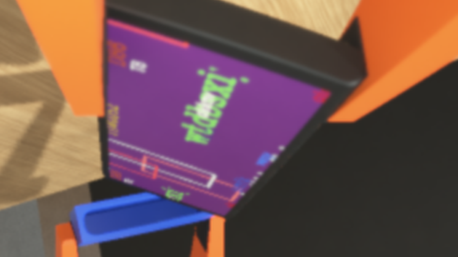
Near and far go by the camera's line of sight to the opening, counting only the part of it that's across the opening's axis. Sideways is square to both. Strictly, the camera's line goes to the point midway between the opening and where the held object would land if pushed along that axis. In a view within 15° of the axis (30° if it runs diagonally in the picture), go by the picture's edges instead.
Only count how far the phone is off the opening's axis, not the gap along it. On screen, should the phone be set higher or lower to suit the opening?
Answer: lower
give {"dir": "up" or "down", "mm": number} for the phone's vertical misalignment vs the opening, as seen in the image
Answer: {"dir": "up", "mm": 3.4}
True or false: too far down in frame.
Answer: False
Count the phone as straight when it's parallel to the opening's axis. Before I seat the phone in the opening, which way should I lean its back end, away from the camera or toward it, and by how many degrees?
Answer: Away from the camera, by 6 degrees.
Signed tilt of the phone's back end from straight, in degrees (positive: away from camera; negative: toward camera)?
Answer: -6°
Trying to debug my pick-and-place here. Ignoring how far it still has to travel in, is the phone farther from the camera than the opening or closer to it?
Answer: Farther
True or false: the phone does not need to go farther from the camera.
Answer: True
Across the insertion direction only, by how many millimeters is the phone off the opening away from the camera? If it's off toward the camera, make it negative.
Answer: +6.1 mm
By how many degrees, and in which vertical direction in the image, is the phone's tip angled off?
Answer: 9° down
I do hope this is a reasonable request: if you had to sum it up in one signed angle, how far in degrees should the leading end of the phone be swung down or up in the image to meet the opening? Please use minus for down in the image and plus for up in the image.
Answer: +9°
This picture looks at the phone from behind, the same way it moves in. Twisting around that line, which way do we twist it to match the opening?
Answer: Counterclockwise.
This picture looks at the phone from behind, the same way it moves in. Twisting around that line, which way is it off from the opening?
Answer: Clockwise.
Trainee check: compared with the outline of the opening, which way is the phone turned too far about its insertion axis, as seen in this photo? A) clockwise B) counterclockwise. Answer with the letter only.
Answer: A
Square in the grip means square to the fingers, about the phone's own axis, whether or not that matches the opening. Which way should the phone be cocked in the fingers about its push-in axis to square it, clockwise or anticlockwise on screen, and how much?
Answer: anticlockwise, 19°
